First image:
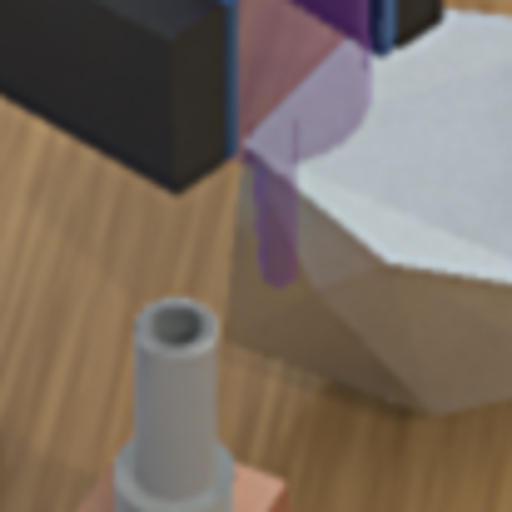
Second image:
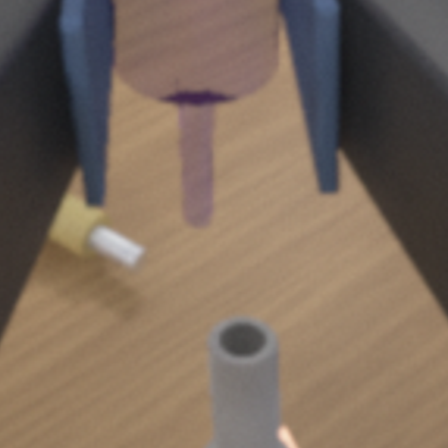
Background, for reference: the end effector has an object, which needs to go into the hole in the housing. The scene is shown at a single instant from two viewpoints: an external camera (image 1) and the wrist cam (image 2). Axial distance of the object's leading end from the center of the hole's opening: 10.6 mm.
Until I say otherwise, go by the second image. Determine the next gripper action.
Tilt the object's rear end 2° left and 2° farther from the camera, pivoting on its leading end. Move the object 4.5 mm right and 9.2 mm closer to the camera. Then guide it straight in.
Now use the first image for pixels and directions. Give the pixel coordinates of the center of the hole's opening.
(176, 325)
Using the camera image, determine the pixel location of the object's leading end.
(278, 275)
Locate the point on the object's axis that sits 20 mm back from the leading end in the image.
(271, 123)
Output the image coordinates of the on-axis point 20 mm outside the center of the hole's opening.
(178, 178)
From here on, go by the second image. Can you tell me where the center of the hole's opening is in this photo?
(242, 339)
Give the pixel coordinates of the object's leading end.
(198, 218)
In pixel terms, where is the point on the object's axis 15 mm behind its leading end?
(196, 117)
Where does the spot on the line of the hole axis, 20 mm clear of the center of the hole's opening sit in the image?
(235, 202)
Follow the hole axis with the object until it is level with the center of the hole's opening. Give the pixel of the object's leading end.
(202, 286)
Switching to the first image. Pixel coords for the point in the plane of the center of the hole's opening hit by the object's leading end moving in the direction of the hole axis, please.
(275, 351)
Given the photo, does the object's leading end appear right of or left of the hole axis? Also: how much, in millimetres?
9.7 mm right
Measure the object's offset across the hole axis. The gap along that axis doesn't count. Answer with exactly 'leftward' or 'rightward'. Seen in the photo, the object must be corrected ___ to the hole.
leftward
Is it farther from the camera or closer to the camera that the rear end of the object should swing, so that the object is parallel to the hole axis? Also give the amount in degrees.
0°
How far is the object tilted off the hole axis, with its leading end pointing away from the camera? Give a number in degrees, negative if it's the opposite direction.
0
